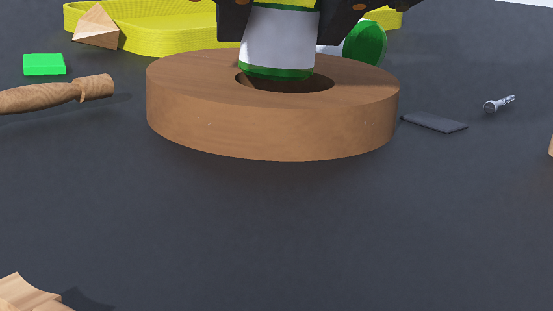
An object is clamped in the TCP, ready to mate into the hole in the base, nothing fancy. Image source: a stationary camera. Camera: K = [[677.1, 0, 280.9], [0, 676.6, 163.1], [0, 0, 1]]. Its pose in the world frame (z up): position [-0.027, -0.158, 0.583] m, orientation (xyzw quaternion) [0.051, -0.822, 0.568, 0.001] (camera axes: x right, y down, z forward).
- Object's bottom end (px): [275, 74]
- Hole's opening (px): [284, 79]
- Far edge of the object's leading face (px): [275, 69]
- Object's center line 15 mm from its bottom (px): [279, 35]
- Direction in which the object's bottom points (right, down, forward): [-0.10, 0.95, 0.30]
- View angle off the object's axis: 80 degrees
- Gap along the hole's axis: 1.0 mm
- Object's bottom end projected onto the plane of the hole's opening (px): [275, 77]
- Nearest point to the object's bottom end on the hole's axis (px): [284, 77]
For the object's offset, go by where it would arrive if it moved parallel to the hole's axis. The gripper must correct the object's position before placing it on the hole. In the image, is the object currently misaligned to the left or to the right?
To the left
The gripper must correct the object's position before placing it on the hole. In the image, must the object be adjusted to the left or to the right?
To the right
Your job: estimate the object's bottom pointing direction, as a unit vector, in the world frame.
[0.04, 0.07, -1.00]
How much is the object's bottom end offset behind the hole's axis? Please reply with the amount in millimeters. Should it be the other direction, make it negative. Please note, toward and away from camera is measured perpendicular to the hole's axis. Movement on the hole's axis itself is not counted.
3.5
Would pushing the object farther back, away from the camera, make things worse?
Yes
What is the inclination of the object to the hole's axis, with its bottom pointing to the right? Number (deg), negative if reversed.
-2
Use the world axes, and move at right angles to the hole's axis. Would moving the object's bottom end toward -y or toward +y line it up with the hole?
+y
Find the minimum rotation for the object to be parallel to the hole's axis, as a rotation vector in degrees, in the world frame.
[-4, 2, 0]
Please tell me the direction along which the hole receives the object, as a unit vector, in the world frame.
[0.00, 0.00, -1.00]
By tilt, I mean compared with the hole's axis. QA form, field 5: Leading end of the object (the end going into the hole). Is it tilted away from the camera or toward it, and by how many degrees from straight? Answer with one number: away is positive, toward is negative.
-4°
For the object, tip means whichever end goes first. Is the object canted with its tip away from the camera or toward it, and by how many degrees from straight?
Tip toward the camera, 4°
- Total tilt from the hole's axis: 4 degrees
